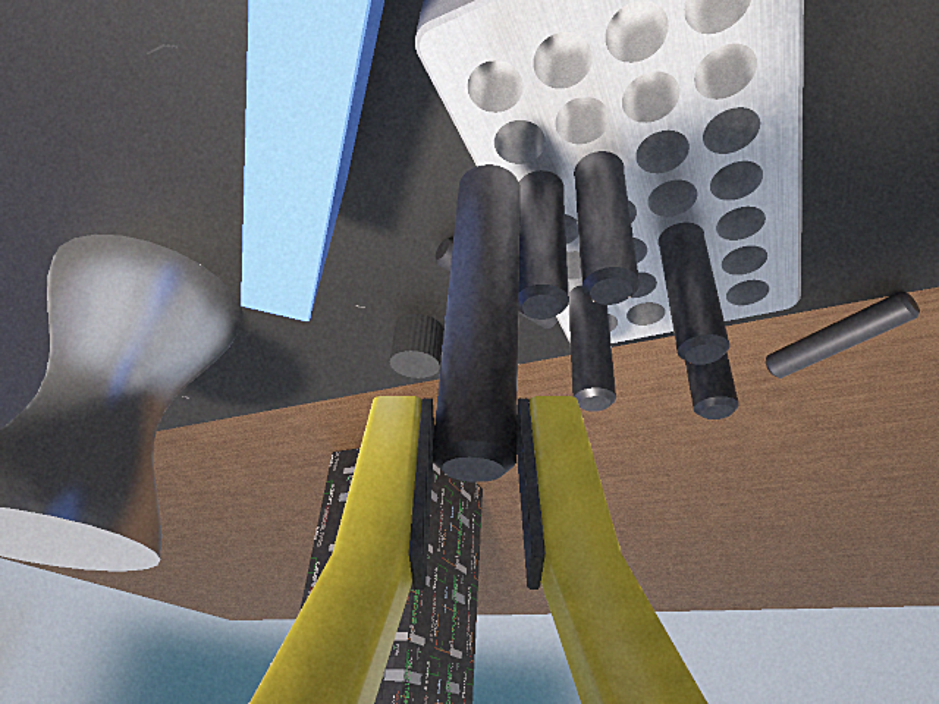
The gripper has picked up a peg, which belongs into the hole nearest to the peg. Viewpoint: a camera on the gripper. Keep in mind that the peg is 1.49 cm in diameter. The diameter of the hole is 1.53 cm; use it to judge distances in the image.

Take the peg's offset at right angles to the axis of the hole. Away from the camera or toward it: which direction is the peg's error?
Away from the camera.
